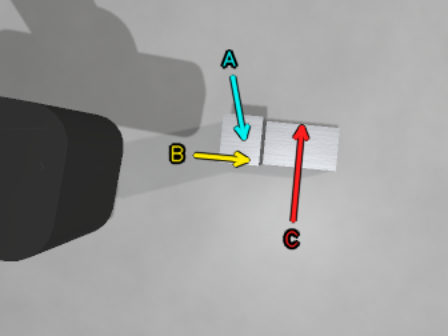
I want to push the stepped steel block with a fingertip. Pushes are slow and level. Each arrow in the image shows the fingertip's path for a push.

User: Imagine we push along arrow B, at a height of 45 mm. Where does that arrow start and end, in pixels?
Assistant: From (195, 155) to (246, 160)

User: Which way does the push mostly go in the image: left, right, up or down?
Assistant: right

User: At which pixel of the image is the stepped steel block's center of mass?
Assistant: (266, 142)

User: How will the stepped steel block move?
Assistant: It slides, and turns counterclockwise by about 15° (seen from above).
